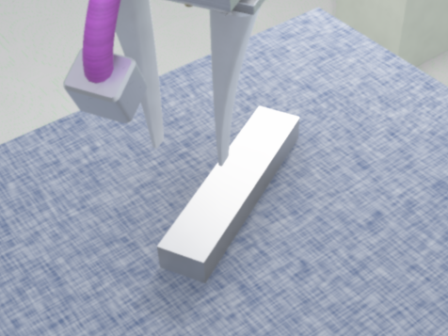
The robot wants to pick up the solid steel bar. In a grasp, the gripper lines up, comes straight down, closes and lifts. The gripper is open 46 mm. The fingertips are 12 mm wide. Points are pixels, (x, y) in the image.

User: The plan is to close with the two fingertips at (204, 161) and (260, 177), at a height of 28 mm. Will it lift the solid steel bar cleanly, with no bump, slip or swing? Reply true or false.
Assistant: false
